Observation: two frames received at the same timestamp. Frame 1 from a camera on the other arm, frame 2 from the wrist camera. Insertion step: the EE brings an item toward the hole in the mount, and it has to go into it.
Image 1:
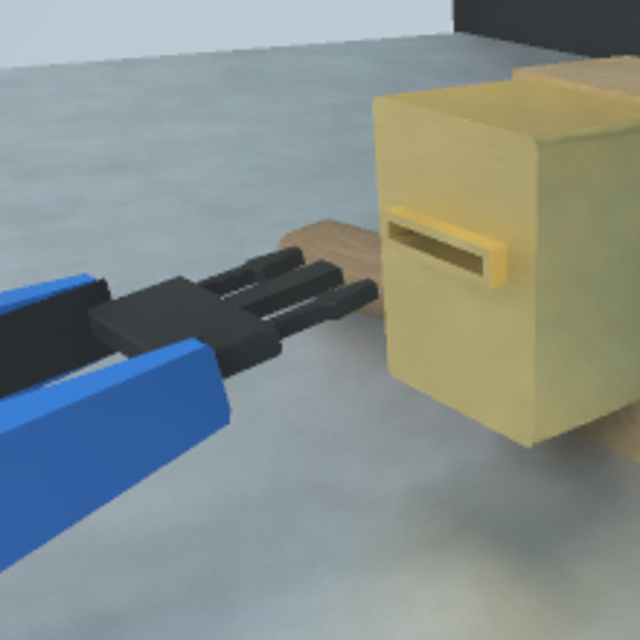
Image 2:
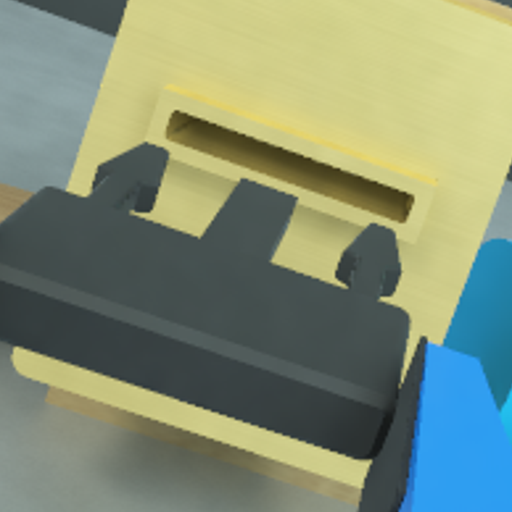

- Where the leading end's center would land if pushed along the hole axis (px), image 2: (292, 167)
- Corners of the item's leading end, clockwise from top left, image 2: (142, 140), (397, 230), (386, 259), (133, 170)
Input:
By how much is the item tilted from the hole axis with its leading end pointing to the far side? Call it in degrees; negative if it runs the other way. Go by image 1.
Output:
-3
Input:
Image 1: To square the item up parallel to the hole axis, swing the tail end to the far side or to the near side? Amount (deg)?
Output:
Near side, 3 degrees
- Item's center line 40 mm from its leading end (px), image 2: (193, 323)
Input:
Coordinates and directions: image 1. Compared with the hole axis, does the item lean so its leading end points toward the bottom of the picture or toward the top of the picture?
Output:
Up
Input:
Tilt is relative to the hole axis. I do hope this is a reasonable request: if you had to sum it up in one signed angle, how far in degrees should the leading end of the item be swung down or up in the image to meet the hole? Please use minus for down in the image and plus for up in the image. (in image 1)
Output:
-7°
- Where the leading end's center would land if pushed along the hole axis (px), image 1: (434, 247)
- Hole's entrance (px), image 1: (433, 247)
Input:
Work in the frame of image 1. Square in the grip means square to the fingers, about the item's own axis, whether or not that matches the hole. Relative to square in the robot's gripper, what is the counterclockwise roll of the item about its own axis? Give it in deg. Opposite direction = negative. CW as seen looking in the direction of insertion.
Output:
0
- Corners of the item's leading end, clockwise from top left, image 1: (293, 244), (376, 281), (379, 299), (297, 261)
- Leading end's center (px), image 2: (266, 200)
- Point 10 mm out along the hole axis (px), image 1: (400, 255)
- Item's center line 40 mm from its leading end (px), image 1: (175, 334)
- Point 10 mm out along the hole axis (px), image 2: (282, 177)
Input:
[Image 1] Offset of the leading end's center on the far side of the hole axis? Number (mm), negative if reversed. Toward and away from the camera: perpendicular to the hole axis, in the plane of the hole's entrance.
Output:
-0.2
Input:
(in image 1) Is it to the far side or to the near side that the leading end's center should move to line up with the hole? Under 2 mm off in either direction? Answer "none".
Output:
none
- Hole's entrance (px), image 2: (290, 167)
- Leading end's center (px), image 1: (335, 271)
